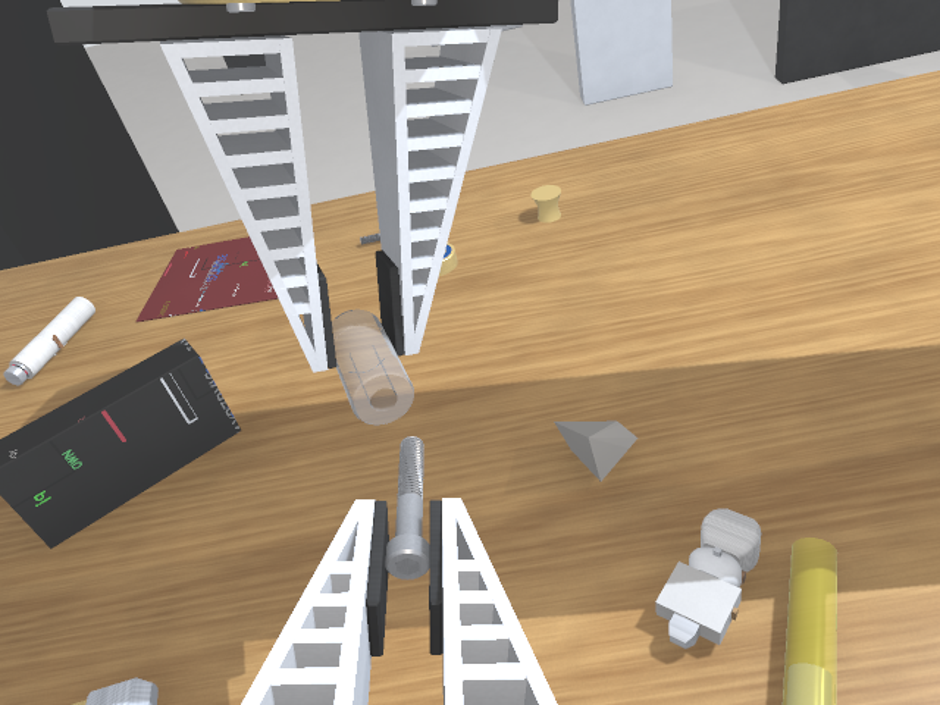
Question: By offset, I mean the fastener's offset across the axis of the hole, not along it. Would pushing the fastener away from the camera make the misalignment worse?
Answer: Yes
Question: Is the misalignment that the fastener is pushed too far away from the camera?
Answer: Yes
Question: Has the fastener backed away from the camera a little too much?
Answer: Yes
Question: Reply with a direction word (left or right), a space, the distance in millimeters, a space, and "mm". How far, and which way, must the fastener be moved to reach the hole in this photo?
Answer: left 1.5 mm
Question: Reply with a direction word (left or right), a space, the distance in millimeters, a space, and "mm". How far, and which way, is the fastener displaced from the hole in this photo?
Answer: right 1.5 mm
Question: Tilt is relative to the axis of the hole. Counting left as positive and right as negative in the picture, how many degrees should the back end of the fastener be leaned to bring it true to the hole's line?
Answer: -17°
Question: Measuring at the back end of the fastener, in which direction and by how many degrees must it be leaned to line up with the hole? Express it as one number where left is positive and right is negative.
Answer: -17°
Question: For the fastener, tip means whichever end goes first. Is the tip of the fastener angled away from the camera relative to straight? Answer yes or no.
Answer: yes
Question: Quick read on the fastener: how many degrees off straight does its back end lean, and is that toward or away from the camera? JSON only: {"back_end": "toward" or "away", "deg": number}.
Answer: {"back_end": "toward", "deg": 6}
